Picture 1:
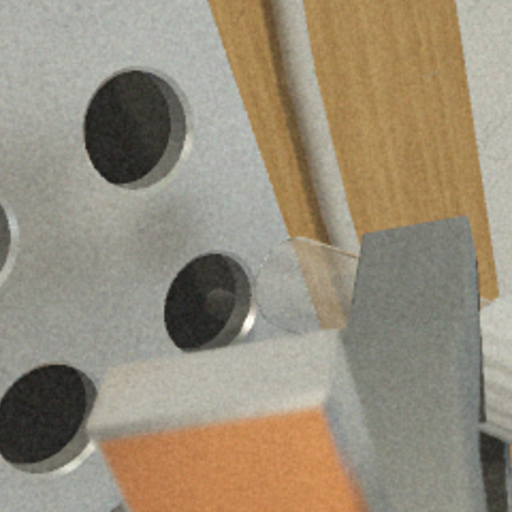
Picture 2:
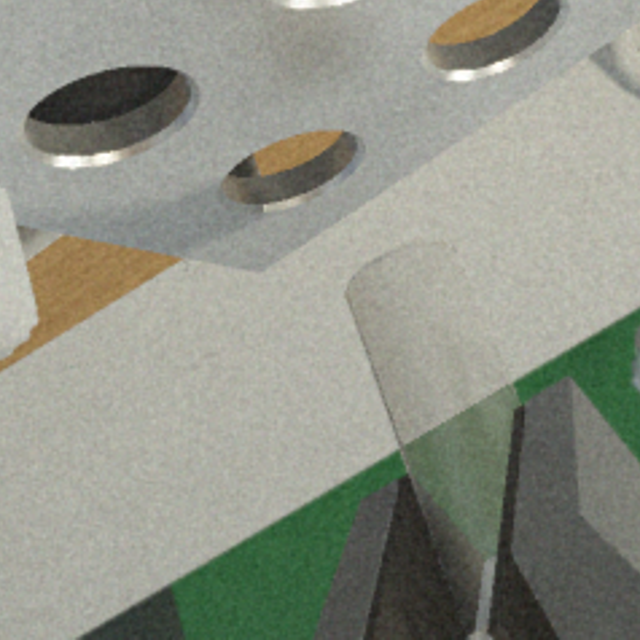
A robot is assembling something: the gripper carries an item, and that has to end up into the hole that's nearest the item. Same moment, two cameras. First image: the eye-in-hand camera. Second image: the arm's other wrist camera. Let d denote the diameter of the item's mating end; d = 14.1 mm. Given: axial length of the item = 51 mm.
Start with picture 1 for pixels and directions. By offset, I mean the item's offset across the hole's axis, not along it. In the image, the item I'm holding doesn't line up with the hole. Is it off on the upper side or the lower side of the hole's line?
upper

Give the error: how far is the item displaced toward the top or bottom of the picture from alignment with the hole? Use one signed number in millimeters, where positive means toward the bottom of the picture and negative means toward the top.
-8 mm
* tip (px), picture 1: (289, 282)
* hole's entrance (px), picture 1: (212, 306)
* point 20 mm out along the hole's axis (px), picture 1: (294, 341)
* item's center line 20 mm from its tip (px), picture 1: (383, 318)
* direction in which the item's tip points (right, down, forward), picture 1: [-0.73, -0.30, 0.61]
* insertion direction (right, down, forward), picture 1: [-0.73, -0.30, 0.62]
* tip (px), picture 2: (400, 268)
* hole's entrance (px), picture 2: (292, 172)
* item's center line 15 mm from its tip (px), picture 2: (445, 386)
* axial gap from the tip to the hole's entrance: 16 mm
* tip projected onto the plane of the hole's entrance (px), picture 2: (356, 155)
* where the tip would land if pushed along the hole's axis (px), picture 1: (225, 258)
